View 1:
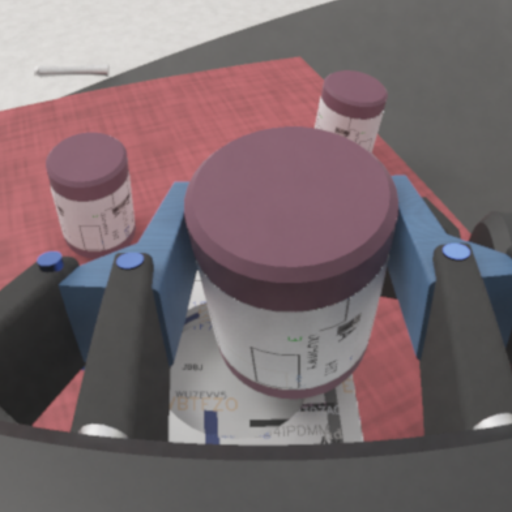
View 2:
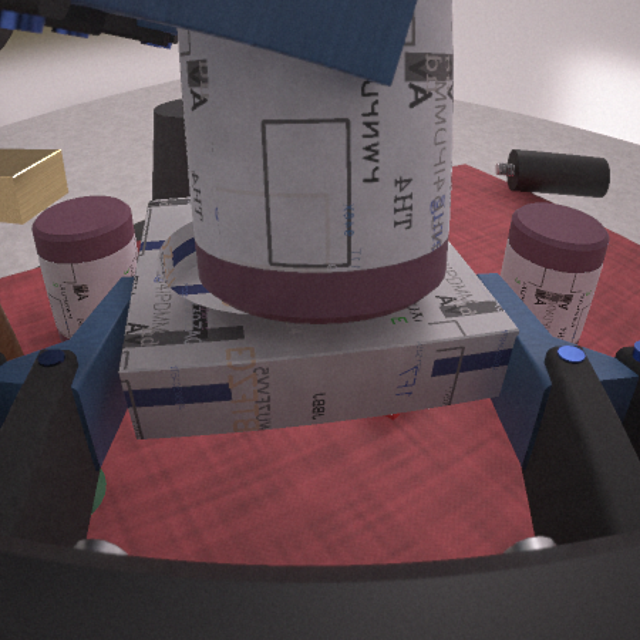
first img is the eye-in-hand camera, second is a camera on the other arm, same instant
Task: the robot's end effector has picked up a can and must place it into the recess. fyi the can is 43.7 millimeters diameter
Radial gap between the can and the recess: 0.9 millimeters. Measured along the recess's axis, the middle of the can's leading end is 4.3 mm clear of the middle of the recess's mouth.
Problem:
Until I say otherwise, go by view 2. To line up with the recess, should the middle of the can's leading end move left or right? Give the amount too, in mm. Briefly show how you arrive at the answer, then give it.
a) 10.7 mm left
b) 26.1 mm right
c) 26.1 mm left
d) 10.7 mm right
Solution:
Leading end at (322, 272), recess at (266, 250)
Gap along the axis ≈ 4.3 mm
Pushed straight in, it lands at (321, 292)
Its miss has a component of 55.2 px right
Scale that way ≈ 5.15 px/mm
Offset = 55.2 / 5.15 = 10.7 mm
=> a

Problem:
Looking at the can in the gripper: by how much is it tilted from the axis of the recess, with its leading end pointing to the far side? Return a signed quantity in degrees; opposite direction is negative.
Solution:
-9

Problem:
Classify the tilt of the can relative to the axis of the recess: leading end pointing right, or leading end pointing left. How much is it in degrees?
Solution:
2° right

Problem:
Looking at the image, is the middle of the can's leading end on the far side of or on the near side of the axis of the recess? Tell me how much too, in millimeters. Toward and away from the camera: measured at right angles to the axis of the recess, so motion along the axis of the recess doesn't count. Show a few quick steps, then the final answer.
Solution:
View 2: leading end at (322, 272), recess at (266, 250)
View 1: leading end at (292, 332), recess at (233, 364)
Let g be the gap along the axis, d the offset away from view 2's camera, and s the offset to the right in view 2
s ≈ 10.7 mm
In view 2 it looks -4.2 mm out along the axis: 0.87 g + 0.48 d - 0.03 s = -4.2
In view 1 it looks 15.8 mm across the axis (right is positive): -1.0 d = 15.8
Solving: g = 4.3 mm, d = -15.8 mm
=> 15.8 mm to the near side

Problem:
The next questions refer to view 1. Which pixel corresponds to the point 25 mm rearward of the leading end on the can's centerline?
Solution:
(292, 285)

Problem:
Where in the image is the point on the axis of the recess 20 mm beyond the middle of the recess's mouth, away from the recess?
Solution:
(238, 329)

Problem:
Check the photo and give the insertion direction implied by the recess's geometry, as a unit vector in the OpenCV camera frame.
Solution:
[-0.11, 0.75, 0.65]

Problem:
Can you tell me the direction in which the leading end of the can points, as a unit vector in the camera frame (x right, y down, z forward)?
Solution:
[0.06, 0.74, 0.67]

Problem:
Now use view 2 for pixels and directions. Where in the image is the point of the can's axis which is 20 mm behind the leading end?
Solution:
(319, 161)

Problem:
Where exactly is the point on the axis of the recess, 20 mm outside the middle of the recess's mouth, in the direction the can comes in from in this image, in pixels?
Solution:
(263, 158)

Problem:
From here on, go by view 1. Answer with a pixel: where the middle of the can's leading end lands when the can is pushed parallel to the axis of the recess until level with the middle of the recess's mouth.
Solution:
(290, 339)
